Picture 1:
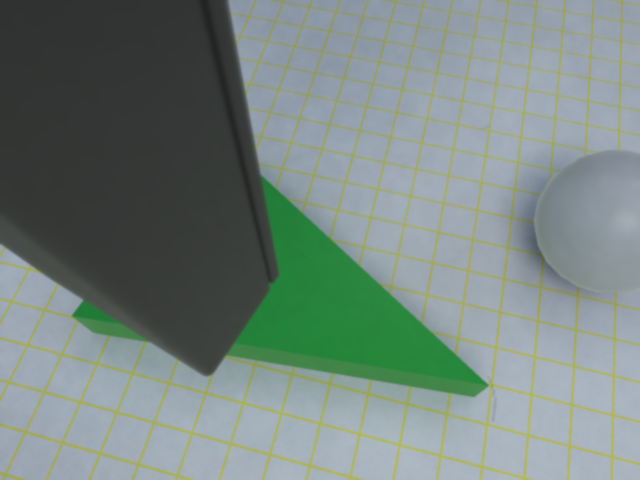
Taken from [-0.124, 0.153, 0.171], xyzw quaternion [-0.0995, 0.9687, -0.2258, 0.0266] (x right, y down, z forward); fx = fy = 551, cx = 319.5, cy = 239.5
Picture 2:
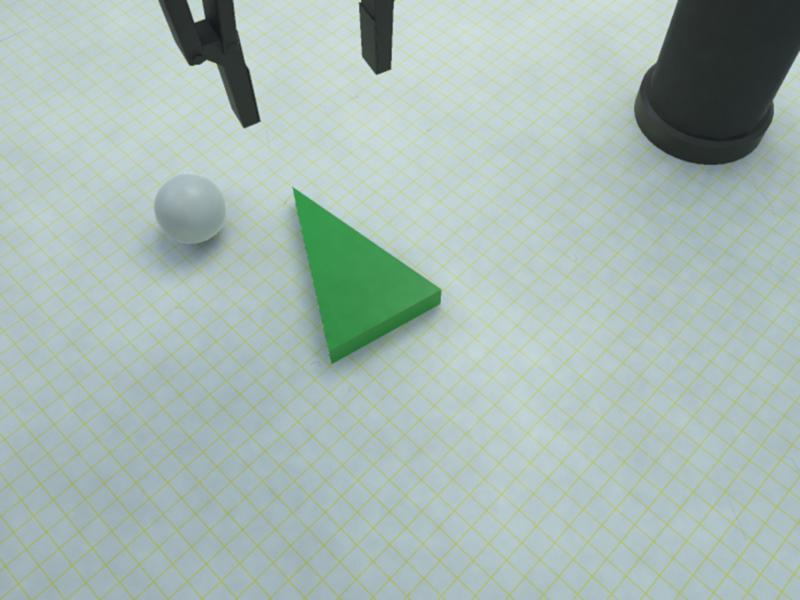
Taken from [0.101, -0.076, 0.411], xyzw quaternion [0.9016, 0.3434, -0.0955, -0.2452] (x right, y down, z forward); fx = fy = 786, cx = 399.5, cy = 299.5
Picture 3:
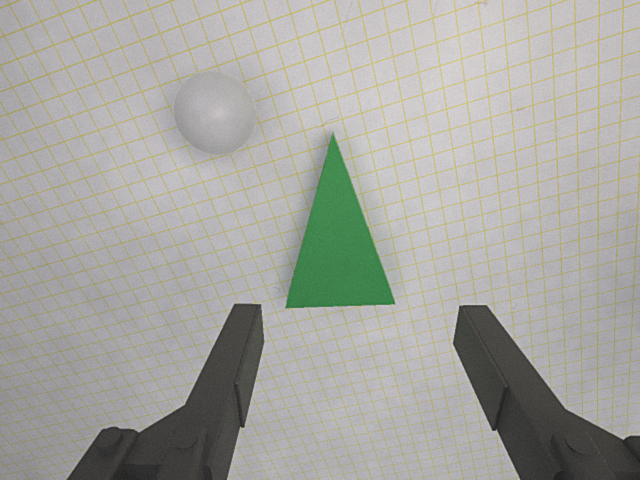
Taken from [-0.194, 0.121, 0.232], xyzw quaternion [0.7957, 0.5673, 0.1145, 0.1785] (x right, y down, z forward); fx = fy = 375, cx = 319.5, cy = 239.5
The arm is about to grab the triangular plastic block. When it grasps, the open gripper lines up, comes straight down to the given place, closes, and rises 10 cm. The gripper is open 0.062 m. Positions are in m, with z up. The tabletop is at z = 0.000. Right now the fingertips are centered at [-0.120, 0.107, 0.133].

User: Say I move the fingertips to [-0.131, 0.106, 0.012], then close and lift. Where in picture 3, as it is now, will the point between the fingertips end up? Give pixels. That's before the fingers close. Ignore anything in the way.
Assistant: [337, 187]

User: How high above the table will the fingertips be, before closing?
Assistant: 0.012 m

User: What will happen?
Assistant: It's held firmly, and lifts cleanly.
